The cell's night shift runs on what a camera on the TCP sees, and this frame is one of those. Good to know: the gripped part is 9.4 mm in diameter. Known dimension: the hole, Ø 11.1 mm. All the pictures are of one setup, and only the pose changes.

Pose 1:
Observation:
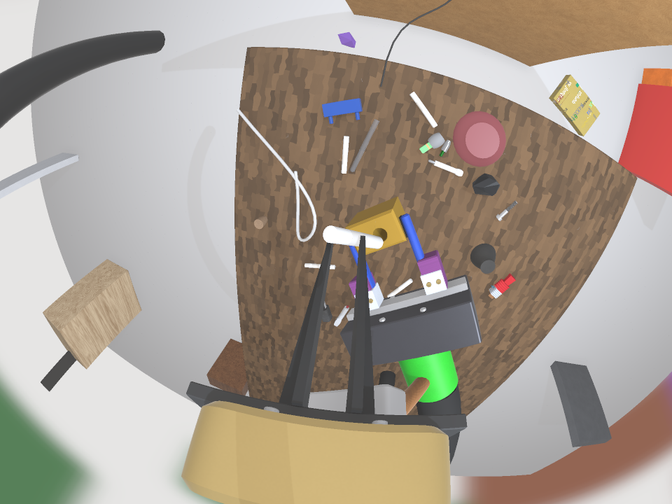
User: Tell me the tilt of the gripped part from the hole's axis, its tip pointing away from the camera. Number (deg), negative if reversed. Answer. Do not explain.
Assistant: 18
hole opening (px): (379, 235)

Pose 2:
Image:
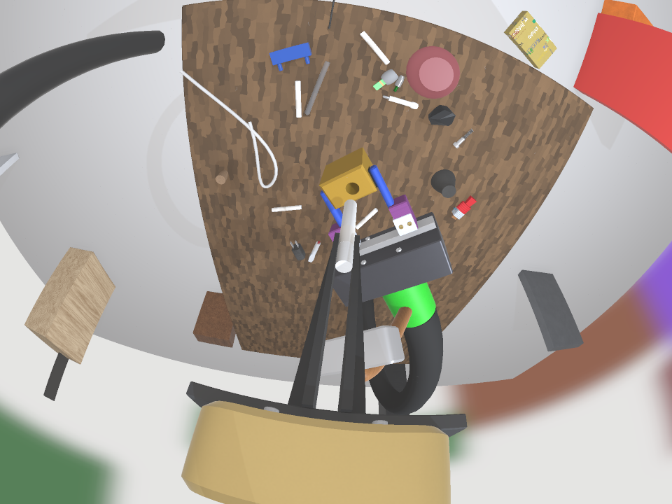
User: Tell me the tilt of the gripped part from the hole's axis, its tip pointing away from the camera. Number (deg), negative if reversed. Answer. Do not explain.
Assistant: 0
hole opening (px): (352, 188)

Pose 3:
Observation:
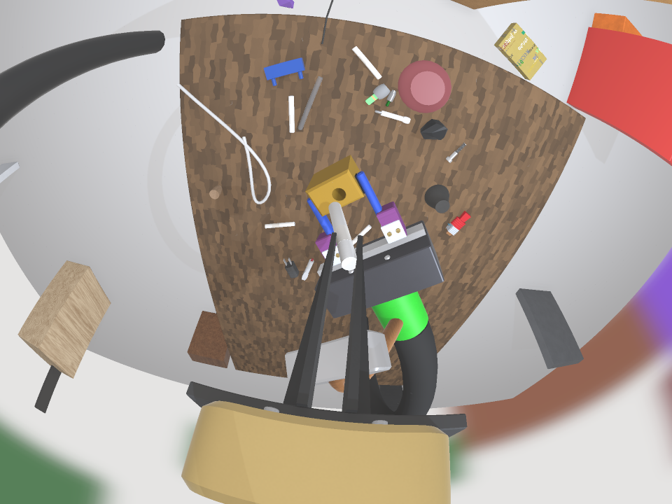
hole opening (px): (338, 194)
